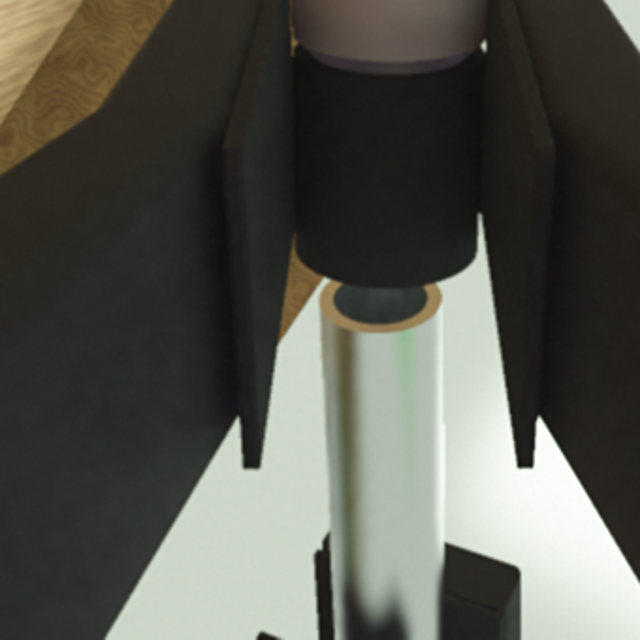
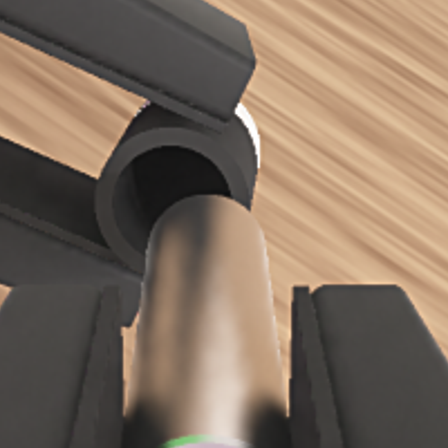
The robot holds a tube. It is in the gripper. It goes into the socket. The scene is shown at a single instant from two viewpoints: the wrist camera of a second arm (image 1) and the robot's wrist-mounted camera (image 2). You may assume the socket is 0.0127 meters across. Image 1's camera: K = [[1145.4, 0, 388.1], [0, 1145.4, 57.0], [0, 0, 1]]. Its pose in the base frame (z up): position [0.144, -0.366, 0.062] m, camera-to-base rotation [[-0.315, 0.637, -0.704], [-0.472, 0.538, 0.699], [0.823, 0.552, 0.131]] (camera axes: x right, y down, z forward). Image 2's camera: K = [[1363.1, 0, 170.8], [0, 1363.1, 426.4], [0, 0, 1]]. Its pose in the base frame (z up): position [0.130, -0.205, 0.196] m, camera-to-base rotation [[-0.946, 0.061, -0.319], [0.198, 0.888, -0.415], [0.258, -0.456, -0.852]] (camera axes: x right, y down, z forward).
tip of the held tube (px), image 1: x=380, y=297
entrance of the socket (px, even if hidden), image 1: x=386, y=244
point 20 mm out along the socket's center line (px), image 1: x=383, y=436
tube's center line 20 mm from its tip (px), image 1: x=384, y=466
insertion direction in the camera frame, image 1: [0.01, -0.96, -0.29]
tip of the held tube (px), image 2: x=206, y=252
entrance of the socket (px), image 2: x=172, y=205
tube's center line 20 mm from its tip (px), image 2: x=206, y=321
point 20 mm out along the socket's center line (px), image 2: x=149, y=263
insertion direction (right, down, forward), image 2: [0.10, -0.42, 0.90]
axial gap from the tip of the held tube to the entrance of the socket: 8.0 mm
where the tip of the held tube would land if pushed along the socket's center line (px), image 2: x=212, y=229
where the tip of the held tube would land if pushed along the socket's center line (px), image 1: x=381, y=221
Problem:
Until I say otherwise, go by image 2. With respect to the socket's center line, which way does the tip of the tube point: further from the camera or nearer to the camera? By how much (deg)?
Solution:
1.4° further
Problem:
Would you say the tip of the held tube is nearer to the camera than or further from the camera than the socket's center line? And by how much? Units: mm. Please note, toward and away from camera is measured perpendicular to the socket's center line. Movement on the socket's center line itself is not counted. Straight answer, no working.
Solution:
1.2 mm further
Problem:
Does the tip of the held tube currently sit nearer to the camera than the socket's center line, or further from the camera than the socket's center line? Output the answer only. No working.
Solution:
further
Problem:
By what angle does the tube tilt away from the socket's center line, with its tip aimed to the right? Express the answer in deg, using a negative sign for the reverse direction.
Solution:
-4.2
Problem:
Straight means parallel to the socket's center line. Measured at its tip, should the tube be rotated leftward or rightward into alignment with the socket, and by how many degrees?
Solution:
Rightward, 4.2°
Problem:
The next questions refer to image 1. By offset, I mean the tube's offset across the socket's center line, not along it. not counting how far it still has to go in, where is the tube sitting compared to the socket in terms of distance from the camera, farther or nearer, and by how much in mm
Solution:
farther, 5.0 mm
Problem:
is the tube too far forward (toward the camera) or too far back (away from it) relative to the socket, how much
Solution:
too far back, 5.0 mm
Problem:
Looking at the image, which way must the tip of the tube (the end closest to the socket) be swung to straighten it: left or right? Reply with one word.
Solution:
right
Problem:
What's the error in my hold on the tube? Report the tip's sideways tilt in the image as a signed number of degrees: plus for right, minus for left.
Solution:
-2.0°
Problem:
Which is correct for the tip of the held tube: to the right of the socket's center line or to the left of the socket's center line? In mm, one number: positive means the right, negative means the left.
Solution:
-0.5
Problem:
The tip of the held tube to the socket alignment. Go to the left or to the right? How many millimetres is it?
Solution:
0.5 mm right
